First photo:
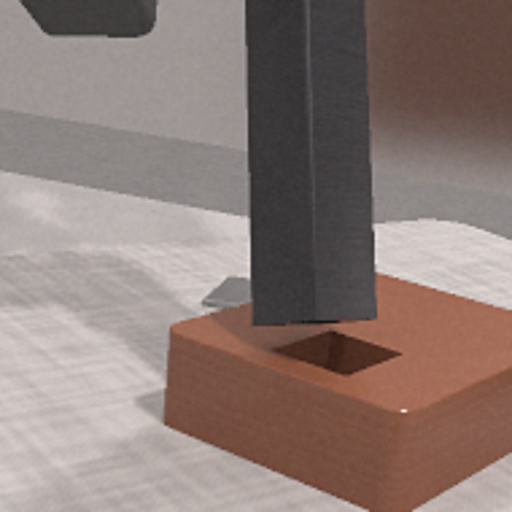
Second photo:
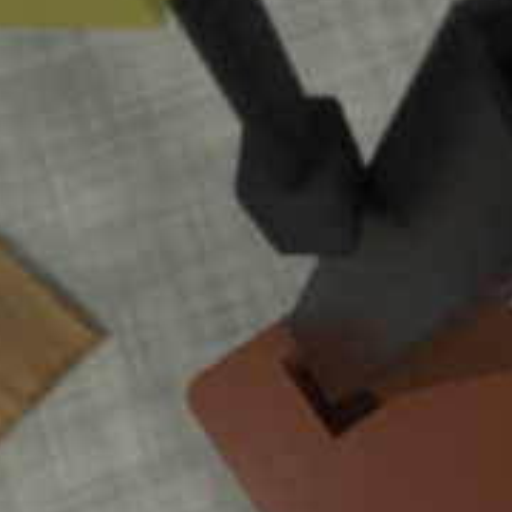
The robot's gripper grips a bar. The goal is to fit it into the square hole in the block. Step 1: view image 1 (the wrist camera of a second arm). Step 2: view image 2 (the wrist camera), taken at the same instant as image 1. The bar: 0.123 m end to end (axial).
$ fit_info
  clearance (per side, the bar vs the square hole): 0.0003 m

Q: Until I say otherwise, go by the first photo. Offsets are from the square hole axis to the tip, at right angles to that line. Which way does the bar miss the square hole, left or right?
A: left

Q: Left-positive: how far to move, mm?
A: -6 mm

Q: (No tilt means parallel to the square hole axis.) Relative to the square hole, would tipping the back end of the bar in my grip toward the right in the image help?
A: Yes

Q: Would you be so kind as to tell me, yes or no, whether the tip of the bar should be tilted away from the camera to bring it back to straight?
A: Yes

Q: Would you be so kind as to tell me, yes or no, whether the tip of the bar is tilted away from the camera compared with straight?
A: No

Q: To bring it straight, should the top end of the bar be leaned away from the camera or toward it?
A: Lean it 20 degrees toward the camera.
